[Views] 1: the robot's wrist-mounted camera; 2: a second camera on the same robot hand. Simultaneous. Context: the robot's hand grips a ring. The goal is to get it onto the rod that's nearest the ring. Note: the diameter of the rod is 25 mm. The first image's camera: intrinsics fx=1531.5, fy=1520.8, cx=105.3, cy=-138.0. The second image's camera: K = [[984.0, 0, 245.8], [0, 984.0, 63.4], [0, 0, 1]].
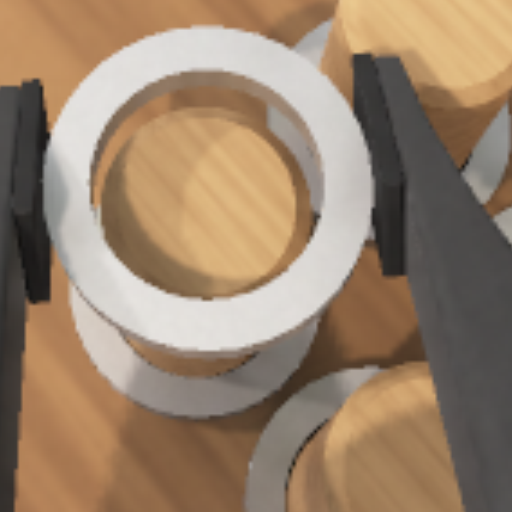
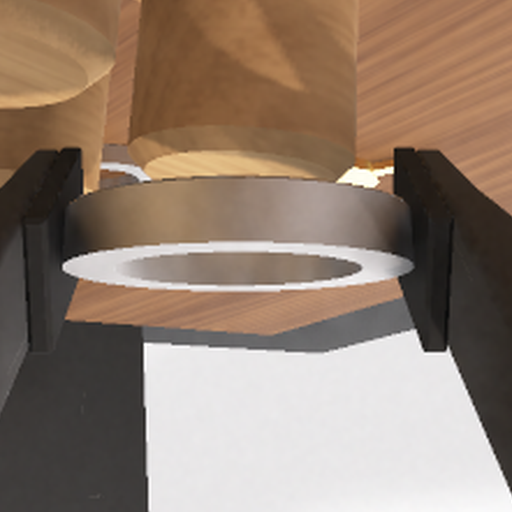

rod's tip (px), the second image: (240, 176)
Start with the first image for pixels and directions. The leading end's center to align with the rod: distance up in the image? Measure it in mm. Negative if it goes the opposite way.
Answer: -0.1
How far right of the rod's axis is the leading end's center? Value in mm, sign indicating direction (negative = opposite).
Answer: 0.0
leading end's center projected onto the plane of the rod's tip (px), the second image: (240, 176)
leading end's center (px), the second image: (238, 213)
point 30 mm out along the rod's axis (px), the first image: (215, 131)
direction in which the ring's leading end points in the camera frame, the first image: [0.08, 0.45, 0.89]
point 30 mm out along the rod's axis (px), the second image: (224, 474)
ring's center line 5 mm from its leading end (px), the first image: (206, 183)
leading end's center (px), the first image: (207, 194)
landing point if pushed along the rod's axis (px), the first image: (206, 203)
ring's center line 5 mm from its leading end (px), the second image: (238, 260)
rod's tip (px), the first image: (206, 204)
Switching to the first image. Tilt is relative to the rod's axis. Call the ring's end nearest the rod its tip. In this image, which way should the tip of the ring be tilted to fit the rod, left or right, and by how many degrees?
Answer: Left, 3.1 degrees
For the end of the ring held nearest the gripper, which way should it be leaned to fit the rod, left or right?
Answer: right
